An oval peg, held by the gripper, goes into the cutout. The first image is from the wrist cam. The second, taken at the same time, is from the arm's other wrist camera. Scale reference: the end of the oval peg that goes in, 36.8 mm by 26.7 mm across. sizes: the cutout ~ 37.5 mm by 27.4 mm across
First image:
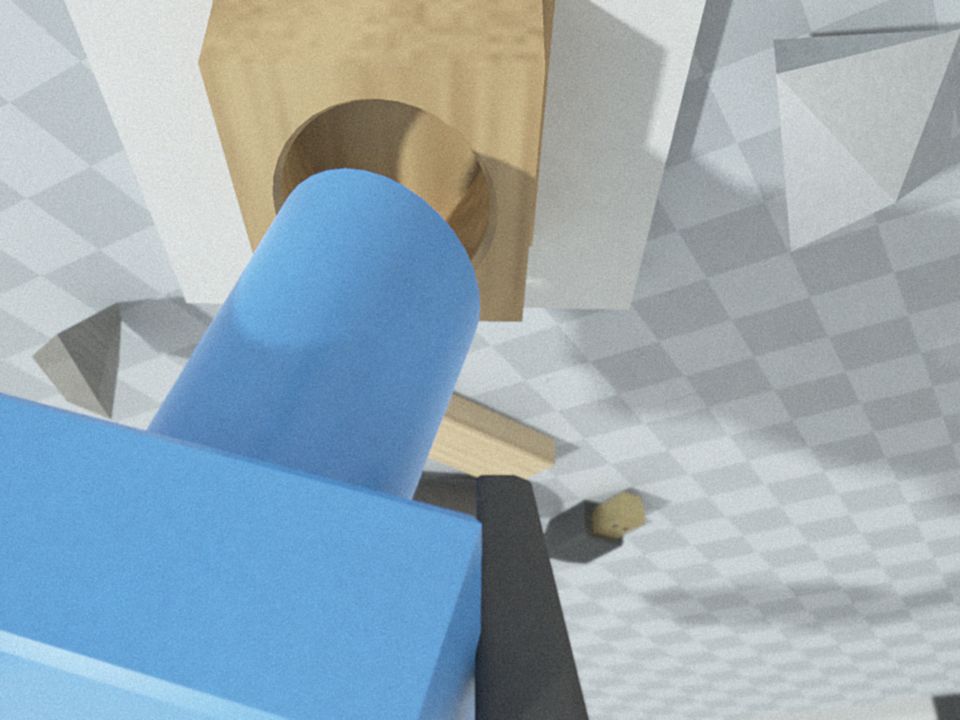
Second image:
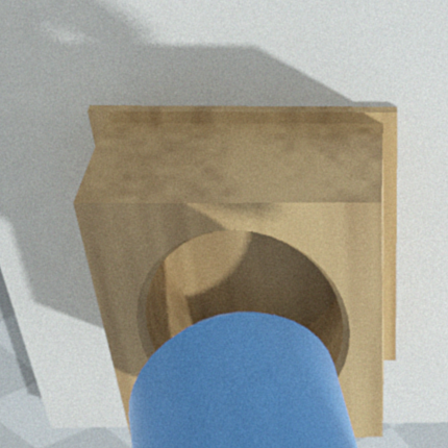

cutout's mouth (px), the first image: (386, 213)
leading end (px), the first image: (381, 276)
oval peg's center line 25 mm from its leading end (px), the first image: (304, 435)
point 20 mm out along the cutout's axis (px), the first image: (376, 338)
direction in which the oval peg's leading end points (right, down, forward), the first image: [0.28, -0.76, 0.59]
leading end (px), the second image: (235, 395)
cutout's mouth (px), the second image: (245, 332)
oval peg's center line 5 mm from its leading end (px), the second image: (241, 427)
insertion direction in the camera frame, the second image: [-0.05, -0.59, 0.81]
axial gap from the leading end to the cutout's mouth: 10.6 mm
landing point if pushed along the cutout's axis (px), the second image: (245, 333)
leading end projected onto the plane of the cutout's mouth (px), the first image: (386, 213)

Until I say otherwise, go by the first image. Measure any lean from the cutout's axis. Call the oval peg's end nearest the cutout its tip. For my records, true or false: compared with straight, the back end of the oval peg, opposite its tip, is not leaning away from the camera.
True

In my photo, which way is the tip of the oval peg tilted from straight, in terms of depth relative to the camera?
Away from the camera

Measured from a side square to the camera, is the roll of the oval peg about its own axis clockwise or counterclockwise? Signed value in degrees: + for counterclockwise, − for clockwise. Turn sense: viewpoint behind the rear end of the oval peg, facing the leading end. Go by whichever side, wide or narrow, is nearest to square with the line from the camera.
21

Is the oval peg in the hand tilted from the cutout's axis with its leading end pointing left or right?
right

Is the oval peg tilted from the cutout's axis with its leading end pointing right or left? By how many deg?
right, 17°

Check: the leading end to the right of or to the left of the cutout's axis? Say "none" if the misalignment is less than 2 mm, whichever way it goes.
none

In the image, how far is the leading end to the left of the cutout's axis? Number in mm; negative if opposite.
0.0

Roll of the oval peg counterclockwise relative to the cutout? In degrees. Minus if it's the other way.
1

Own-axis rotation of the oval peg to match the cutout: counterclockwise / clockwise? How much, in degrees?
clockwise, 1°

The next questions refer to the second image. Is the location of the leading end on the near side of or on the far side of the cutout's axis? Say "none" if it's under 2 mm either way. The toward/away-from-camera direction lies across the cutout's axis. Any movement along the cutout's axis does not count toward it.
none
